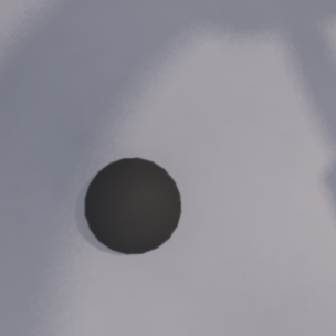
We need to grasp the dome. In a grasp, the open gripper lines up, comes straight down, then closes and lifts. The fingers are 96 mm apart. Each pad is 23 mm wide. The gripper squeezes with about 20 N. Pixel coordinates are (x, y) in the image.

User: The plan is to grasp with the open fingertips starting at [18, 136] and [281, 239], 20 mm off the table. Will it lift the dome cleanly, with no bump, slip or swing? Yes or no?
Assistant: No
